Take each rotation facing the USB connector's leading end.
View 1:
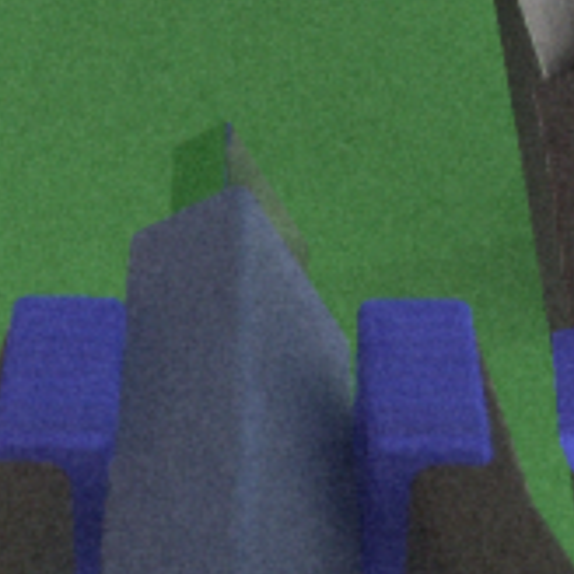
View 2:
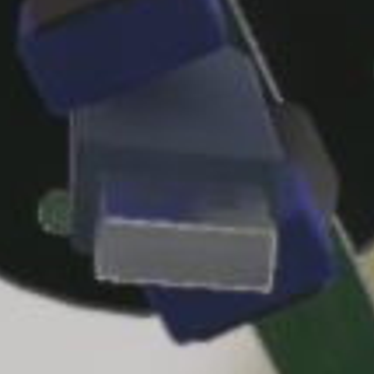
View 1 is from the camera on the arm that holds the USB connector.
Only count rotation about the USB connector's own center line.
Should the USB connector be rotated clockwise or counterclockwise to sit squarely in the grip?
Counterclockwise

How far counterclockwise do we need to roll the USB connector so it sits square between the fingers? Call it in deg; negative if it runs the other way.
30

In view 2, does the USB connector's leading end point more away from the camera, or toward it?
Toward
